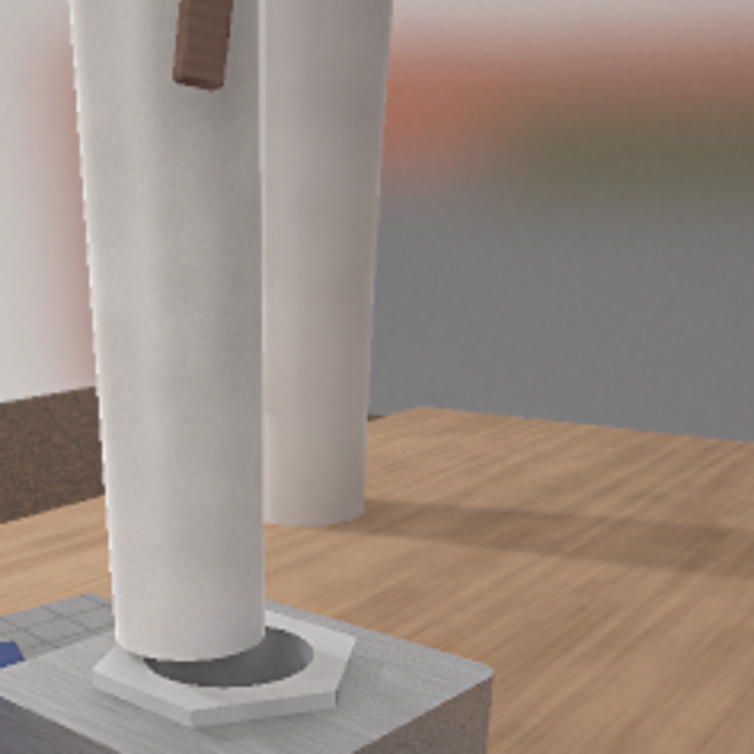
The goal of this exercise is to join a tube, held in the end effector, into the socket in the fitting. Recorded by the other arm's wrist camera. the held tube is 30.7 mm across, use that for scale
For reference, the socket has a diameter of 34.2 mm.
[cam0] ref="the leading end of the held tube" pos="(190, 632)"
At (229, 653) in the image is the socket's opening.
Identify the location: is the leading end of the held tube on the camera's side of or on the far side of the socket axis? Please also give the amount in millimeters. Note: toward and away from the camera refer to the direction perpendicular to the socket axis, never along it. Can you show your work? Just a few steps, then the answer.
Leading end at (190, 632), socket at (229, 653)
Gap along the axis ≈ 1.9 mm
Pushed straight in, it lands at (191, 640)
Its miss has a component of 13.7 px away from the camera
Scale that way ≈ 1.81 px/mm
Offset = 13.7 / 1.81 = 7.6 mm
Answer: Far side, 7.6 mm

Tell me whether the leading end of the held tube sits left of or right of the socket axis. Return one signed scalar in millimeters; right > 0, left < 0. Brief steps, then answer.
Leading end at (190, 632), socket at (229, 653)
Gap along the axis ≈ 1.9 mm
Pushed straight in, it lands at (191, 640)
Its miss has a component of 37.5 px left
Scale that way ≈ 4.91 px/mm
Offset = 37.5 / 4.91 = 7.6 mm
Answer: -7.6

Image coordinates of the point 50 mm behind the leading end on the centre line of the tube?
(180, 380)

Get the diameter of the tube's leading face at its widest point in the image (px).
149 px

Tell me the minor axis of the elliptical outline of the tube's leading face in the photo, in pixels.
53 px

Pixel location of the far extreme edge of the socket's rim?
(226, 623)

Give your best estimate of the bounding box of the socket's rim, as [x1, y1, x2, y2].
[144, 623, 313, 687]

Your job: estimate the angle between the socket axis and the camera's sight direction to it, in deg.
68°

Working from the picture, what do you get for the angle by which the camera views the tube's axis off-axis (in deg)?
69°

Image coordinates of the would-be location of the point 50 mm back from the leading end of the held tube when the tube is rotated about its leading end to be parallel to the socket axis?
(180, 380)
